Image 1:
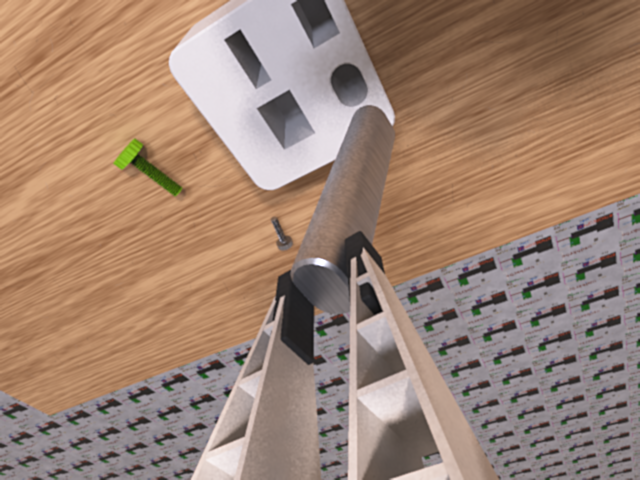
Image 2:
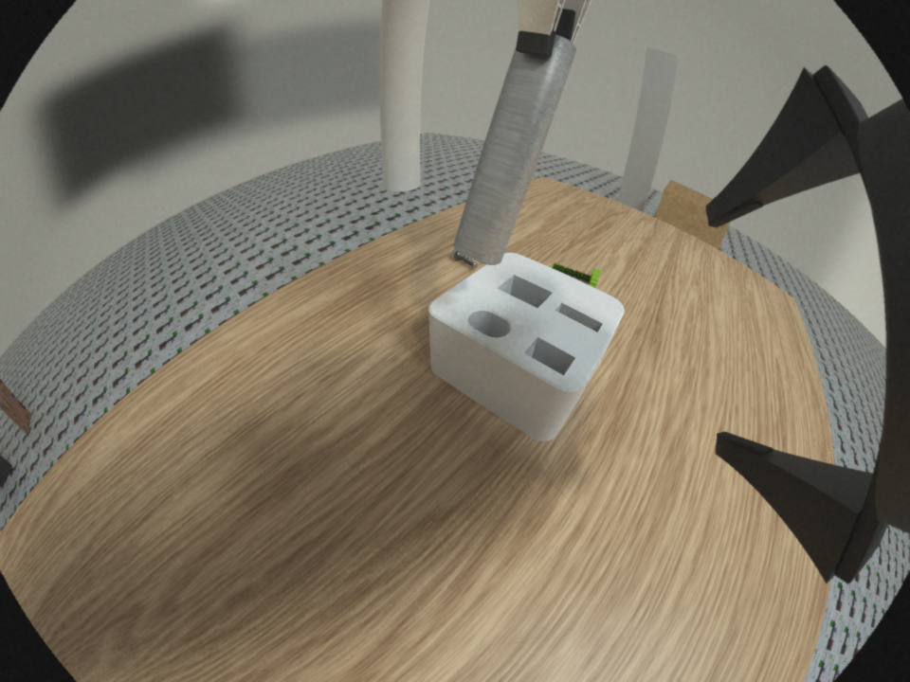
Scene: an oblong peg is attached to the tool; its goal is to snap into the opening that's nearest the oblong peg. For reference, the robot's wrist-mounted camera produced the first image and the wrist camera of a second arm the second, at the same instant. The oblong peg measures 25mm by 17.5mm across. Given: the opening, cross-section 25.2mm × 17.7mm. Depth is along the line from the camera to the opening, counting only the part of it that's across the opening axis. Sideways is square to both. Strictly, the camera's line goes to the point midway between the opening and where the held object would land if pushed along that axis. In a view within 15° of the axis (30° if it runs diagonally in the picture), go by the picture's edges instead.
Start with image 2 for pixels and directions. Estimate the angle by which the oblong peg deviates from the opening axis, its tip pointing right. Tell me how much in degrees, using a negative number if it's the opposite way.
-13
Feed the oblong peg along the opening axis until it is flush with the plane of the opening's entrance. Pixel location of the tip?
x=471, y=318
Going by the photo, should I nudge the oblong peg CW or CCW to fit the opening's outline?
Nudge it 6° CW.
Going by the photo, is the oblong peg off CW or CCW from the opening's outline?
It's off 6° CCW.
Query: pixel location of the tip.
x=476, y=254
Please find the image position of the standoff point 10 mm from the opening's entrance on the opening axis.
x=491, y=308
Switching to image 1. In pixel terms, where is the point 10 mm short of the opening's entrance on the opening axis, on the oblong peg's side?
x=351, y=92
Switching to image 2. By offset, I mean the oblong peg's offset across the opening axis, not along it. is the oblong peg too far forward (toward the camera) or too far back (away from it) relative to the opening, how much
too far back, 1.1 mm
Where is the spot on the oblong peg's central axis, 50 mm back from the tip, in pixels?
x=509, y=155
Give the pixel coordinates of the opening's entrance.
x=489, y=322
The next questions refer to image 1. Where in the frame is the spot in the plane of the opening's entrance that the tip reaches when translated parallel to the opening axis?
x=363, y=96
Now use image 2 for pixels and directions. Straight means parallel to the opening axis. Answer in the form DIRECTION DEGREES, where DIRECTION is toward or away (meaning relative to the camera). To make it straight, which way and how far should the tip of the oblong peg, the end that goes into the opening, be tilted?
away 10
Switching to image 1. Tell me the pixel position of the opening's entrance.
x=349, y=86
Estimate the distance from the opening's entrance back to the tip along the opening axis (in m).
0.0411 m
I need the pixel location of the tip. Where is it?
x=373, y=127
